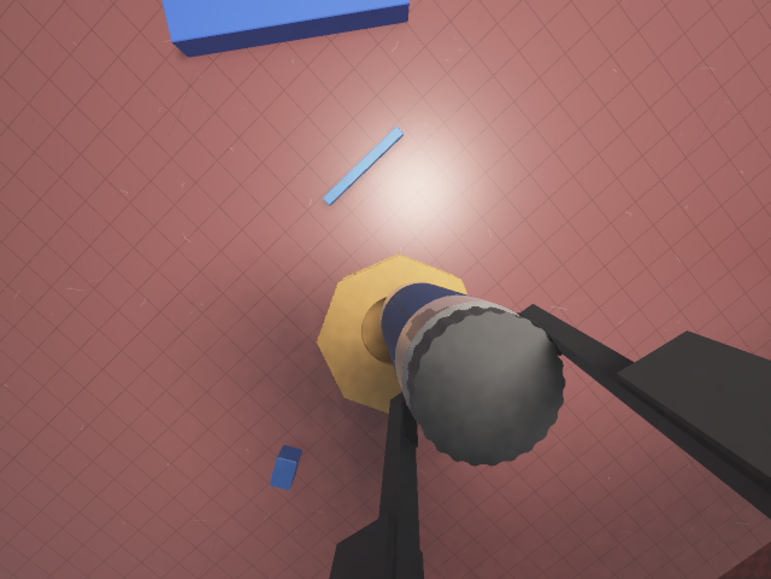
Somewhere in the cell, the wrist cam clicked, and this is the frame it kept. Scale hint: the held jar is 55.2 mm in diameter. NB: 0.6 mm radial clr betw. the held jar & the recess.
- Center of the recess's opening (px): (397, 331)
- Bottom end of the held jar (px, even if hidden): (416, 318)
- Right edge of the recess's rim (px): (433, 323)
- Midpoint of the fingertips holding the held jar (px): (464, 360)
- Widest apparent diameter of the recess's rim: 73 px
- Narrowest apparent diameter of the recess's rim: 70 px
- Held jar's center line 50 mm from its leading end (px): (432, 333)
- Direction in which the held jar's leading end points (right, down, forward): [-0.11, -0.09, 0.99]
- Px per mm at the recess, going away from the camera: 1.3

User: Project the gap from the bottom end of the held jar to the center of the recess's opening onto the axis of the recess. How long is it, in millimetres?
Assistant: Can't tell exactly from this far: about 4 to 30 mm. A closer look would help.
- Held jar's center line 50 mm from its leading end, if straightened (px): (423, 339)
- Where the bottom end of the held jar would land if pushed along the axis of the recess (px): (415, 315)

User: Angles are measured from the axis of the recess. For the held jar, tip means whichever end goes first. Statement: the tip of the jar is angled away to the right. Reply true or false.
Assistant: false

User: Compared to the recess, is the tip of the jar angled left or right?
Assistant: Left.

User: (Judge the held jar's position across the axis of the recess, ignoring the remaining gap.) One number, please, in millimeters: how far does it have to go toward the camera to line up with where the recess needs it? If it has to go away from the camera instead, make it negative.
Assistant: -9.3 mm

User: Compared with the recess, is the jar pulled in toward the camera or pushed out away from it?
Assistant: Pulled in

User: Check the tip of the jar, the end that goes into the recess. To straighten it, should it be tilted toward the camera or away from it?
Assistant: Toward the camera

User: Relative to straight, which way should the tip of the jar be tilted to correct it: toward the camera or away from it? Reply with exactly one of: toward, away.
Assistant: toward
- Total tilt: 7 degrees
